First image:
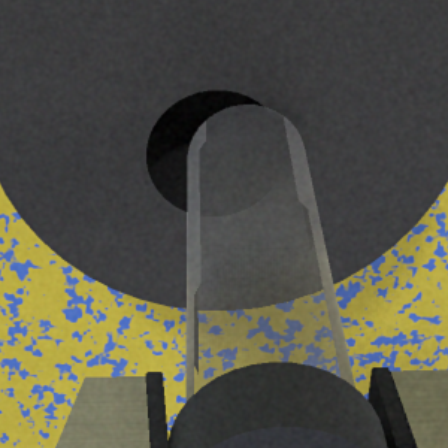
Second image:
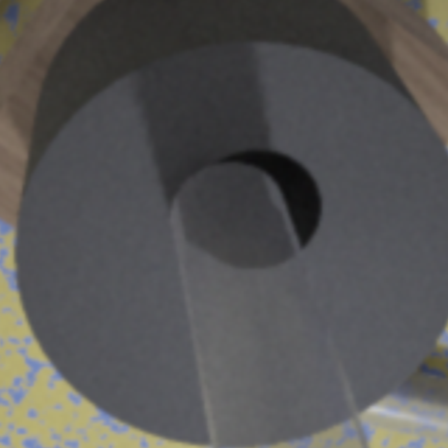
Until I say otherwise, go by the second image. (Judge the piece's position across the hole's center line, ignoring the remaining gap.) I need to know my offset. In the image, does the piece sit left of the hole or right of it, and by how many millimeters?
Left of it, 5 mm
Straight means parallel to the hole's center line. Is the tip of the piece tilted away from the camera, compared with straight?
No
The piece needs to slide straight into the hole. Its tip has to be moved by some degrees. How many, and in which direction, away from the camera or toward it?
3 degrees, away from the camera.
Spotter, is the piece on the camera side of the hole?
Yes
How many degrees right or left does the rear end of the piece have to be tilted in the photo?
2° left.
